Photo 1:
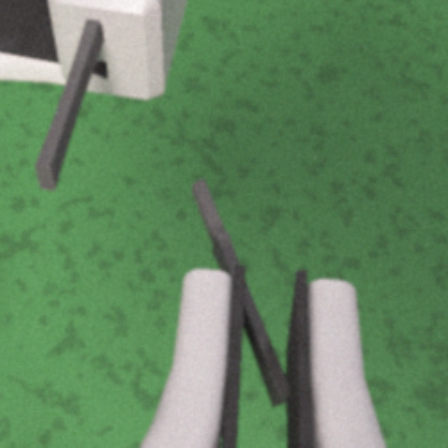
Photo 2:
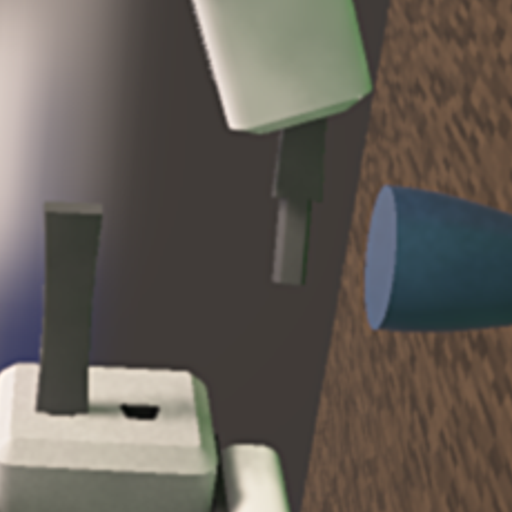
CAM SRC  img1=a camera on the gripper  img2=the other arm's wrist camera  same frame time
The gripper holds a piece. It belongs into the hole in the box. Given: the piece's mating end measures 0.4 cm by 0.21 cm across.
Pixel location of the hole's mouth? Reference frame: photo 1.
[99, 69]
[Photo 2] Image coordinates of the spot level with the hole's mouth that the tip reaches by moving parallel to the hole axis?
[281, 331]
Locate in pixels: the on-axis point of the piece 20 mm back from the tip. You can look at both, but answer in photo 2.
[303, 126]
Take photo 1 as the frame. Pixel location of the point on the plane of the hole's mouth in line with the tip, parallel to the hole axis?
[205, 150]
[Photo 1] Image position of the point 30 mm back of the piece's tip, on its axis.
[263, 351]
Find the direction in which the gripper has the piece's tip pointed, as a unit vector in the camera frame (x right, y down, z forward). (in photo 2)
[-0.10, 0.99, -0.06]
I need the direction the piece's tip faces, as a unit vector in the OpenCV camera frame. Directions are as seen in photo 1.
[-0.36, -0.74, 0.57]
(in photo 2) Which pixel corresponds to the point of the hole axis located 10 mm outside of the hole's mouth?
[147, 341]
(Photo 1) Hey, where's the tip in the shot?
[197, 185]
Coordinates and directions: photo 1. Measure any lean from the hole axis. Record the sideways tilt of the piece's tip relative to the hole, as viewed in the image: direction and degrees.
Left, 30°
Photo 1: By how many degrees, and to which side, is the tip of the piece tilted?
30° to the left
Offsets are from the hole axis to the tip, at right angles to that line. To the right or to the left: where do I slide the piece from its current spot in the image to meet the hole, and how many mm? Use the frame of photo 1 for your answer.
To the left, 20.7 mm
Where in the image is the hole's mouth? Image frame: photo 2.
[140, 412]
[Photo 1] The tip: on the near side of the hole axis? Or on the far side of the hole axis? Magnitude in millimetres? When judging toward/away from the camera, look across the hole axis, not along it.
Far side, 15.6 mm
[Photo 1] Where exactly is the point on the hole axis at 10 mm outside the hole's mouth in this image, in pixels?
[83, 118]
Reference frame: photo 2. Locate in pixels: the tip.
[289, 283]
